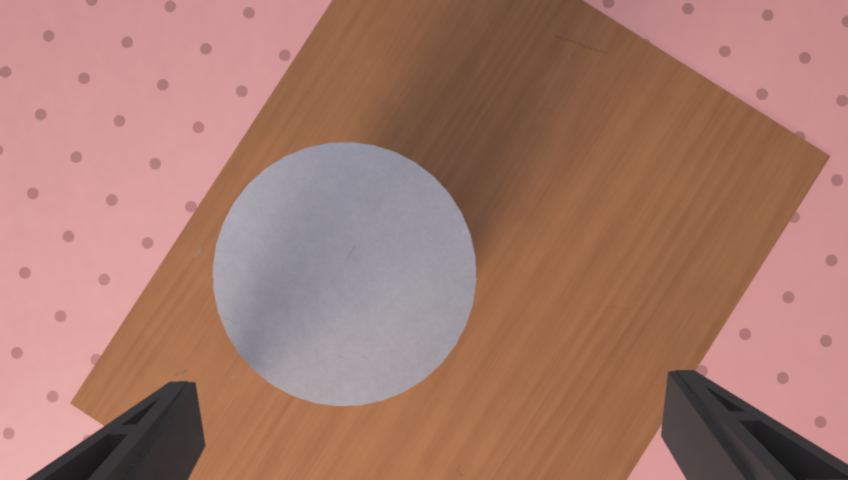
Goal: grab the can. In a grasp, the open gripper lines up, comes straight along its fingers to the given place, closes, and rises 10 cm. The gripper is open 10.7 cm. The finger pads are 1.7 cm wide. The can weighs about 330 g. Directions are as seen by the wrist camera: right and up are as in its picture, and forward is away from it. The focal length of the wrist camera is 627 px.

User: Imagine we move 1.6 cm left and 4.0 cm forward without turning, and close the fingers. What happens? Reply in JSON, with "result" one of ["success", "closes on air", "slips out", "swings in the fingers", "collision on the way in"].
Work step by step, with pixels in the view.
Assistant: Open fingertips: (194, 376) and (556, 368)
Their height above the table: 9.3 cm
Way in: clear.
The fingers overlap it by 2.8 cm from their tips.
They meet a corner or a slope.
That's too steep for friction to hold.
Answer: {"result": "slips out"}

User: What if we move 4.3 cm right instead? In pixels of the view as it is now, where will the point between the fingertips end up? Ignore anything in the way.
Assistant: (618, 408)

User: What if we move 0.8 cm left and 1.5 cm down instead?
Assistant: (399, 475)

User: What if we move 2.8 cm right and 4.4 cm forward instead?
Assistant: (521, 368)

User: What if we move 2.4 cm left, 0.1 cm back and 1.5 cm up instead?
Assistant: (328, 342)
